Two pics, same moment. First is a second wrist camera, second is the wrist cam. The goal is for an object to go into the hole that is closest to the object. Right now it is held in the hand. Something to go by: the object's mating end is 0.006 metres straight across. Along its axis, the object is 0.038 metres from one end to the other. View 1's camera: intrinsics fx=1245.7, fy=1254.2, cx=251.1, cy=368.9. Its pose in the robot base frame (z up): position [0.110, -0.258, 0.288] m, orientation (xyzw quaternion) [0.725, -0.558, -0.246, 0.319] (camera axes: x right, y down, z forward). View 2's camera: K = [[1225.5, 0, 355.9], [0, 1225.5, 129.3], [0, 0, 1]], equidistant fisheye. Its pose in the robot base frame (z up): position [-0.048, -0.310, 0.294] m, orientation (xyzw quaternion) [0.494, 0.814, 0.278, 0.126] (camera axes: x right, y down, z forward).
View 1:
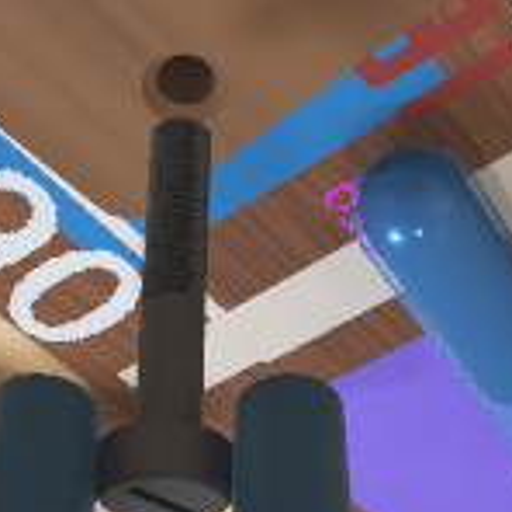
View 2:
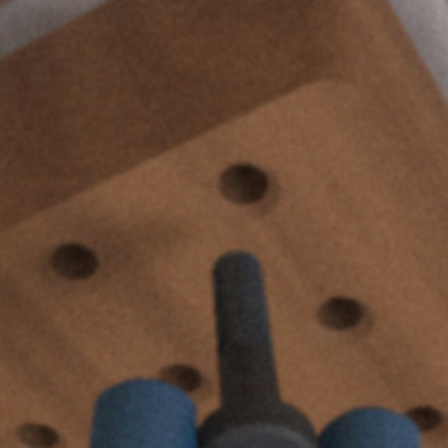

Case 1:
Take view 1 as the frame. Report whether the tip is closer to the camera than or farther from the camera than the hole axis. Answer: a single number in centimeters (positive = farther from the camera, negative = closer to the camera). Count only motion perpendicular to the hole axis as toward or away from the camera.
-0.3
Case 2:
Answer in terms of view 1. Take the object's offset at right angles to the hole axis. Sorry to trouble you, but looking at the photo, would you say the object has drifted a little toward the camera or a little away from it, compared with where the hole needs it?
toward
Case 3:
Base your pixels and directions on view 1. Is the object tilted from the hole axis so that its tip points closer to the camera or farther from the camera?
closer
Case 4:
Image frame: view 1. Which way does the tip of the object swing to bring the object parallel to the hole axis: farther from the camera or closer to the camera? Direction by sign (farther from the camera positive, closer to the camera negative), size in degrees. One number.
+14
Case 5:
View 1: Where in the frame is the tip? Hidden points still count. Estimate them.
[181, 135]
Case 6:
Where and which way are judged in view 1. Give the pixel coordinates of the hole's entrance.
[185, 88]
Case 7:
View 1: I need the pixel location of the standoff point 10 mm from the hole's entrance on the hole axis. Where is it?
[181, 147]
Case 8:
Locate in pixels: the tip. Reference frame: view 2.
[237, 271]
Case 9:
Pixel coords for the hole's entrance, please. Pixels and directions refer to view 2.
[243, 191]
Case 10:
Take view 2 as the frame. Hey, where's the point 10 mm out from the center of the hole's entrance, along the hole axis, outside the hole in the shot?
[242, 246]
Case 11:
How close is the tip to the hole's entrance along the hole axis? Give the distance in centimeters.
1.1 cm
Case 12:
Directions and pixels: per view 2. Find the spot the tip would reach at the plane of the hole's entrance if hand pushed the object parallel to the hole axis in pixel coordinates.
[238, 208]
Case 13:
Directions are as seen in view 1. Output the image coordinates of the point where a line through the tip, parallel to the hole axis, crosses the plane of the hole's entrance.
[185, 67]
